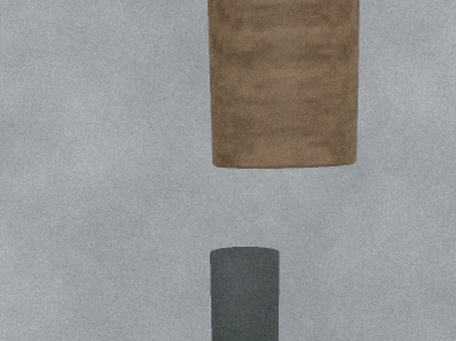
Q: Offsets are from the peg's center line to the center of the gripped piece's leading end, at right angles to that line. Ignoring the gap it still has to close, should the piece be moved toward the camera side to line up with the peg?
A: No
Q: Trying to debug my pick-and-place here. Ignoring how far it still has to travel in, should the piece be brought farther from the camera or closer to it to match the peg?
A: Farther
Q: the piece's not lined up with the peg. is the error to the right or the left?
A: to the right
